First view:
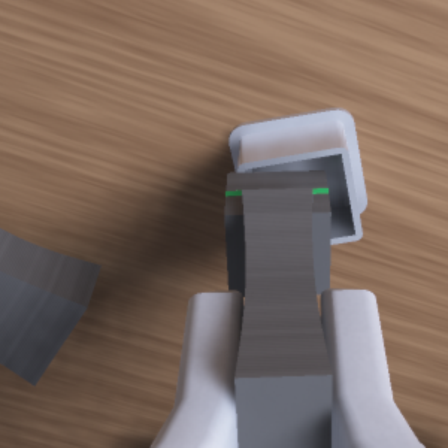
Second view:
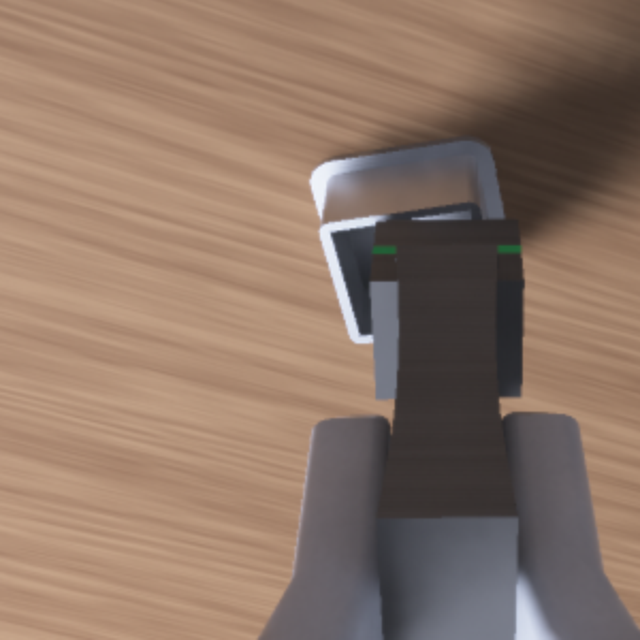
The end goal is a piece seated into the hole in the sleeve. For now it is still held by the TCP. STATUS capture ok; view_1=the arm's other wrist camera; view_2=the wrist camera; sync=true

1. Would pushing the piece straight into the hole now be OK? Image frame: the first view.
No. Swing the piece's tail end 3° towards the camera, pivoting on its tip. Roll it 9° counterclockwise, as seen from its tail end. Move the piece 0.42 cm right and 0.07 cm towards the camera. Then guide it straight in.
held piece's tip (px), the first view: (277, 209)
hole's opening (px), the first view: (301, 202)
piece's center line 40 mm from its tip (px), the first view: (283, 418)
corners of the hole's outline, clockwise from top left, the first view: (244, 169), (341, 153), (355, 234), (262, 249)
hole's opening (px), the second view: (413, 275)
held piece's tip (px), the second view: (447, 273)
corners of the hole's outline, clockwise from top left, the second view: (329, 231), (469, 210), (492, 317), (359, 336)
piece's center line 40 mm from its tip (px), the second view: (448, 576)
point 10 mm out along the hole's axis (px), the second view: (411, 336)
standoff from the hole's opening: 0.07 cm
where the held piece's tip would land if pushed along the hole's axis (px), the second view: (447, 270)
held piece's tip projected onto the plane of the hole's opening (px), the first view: (277, 207)
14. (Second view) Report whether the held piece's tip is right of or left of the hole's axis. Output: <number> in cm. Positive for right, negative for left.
+0.42
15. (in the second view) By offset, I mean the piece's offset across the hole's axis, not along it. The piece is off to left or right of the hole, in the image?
Right
